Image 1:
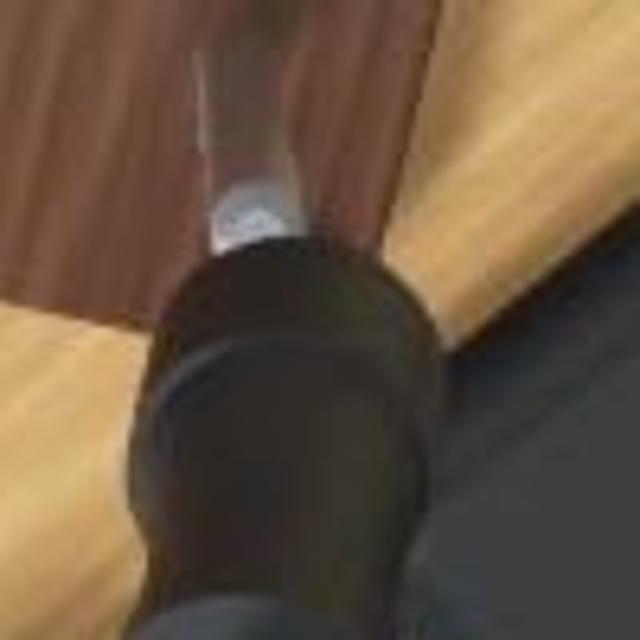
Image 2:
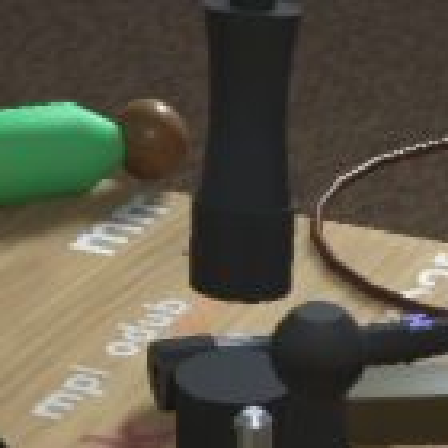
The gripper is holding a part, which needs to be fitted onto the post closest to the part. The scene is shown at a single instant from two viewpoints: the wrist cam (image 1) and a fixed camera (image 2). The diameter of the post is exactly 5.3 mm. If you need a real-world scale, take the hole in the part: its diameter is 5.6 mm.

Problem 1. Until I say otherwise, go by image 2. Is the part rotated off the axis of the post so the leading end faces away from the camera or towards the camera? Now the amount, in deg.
Towards, 7 degrees
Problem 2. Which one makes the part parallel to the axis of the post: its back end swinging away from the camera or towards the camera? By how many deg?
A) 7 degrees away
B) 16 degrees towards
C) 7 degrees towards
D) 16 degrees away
C
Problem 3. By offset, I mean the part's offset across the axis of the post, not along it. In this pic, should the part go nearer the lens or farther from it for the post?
Nearer
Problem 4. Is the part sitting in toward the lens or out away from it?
out
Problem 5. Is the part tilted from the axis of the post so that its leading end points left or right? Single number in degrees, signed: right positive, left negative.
-3
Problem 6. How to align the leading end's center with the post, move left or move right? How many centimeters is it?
Right, 0.2 cm
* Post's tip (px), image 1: [258, 234]
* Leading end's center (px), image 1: [296, 372]
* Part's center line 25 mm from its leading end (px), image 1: [269, 602]
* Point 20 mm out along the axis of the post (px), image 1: [273, 343]
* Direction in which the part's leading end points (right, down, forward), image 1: [0.12, -0.28, 0.95]
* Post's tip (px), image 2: [253, 411]
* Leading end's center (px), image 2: [240, 287]
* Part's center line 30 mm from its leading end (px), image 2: [249, 67]
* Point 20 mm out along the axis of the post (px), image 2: [253, 284]
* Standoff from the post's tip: 1.9 cm
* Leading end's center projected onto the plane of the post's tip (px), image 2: [241, 407]
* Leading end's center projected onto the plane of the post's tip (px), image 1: [280, 267]
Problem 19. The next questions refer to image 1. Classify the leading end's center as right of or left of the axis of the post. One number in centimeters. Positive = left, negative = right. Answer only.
-0.1
